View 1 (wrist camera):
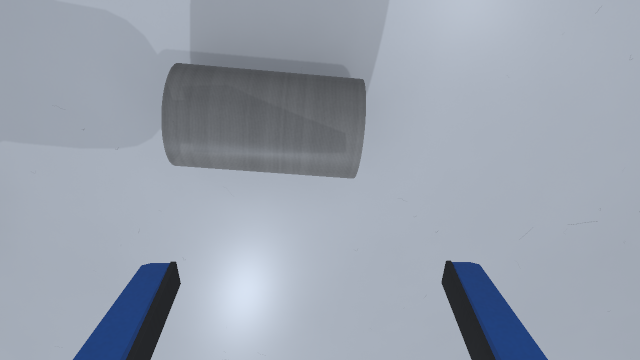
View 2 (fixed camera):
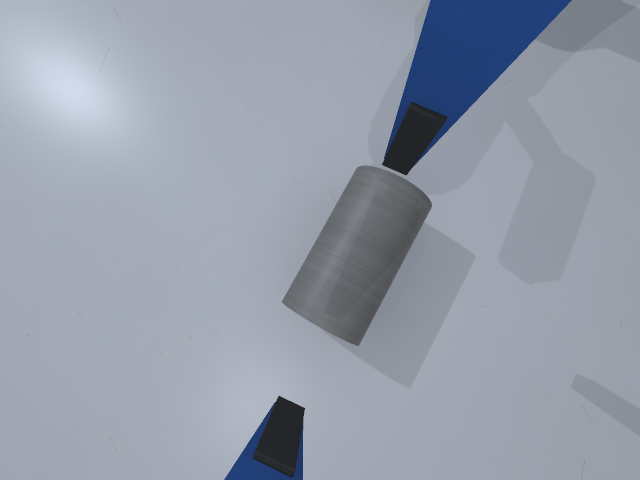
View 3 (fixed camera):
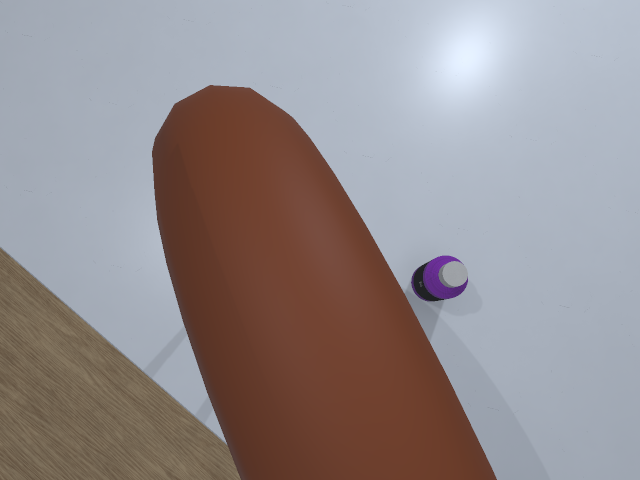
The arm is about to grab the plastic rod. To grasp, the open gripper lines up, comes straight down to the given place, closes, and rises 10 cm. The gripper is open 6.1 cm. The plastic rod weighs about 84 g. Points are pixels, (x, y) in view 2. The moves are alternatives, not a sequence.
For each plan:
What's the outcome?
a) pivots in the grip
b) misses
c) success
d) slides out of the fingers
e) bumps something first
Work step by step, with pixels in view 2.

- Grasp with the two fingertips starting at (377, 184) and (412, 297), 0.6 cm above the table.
Way in: clear.
The fingers overlap it by 3.5 cm from their tips.
They meet a corner or a slope.
That's too steep for friction to hold.
Answer: d

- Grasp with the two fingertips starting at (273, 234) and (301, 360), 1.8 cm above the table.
Way in: clear.
The fingers overlap it by 1.8 cm from their tips.
They meet a corner or a slope.
That's too steep for friction to hold.
Answer: d

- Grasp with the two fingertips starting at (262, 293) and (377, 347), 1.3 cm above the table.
Way in: clear.
The fingers overlap it by 2.7 cm from their tips.
Width at the pads: 4.0 cm
Once gripped, the pads press on it head-on.
Weight: about 84 g
Center of mass: (357, 254), 3.6 cm horizontally from the middle of where it's gripped
The pads can hold that.
Answer: c
